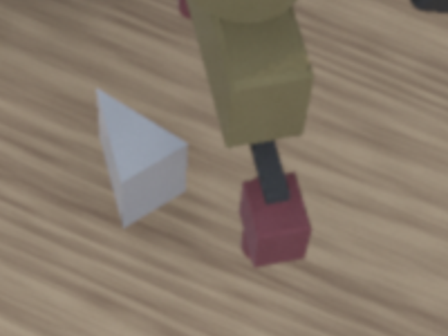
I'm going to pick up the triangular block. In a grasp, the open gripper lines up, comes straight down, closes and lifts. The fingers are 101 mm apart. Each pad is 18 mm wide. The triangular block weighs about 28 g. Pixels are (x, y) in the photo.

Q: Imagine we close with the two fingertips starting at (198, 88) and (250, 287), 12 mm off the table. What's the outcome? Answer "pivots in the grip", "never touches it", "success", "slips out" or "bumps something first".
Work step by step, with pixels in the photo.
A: Way in: clear.
Between the pads: nothing. They close 7 mm to the side of it.
Answer: never touches it
